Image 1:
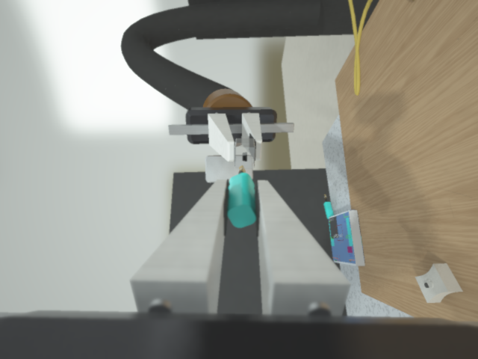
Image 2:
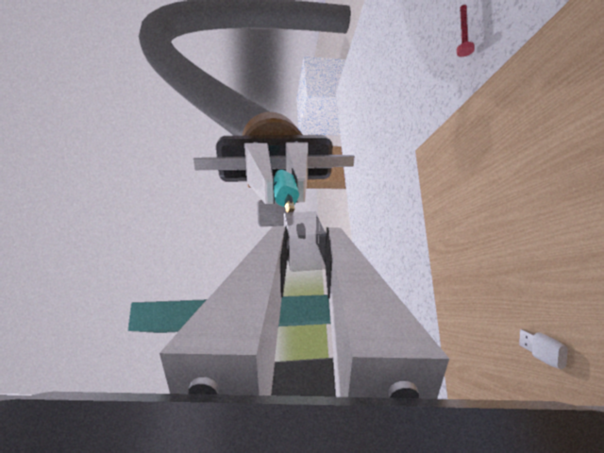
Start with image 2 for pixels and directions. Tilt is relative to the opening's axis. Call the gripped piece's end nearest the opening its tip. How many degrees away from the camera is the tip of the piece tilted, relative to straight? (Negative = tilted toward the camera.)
2.1°
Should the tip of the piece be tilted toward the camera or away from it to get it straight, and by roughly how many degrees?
Toward the camera, 2.1°
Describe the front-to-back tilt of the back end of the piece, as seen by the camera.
Leaning toward the camera
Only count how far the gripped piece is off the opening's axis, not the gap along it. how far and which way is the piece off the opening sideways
2.0 mm left
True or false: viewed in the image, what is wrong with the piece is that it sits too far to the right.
False
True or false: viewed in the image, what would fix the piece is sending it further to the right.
True
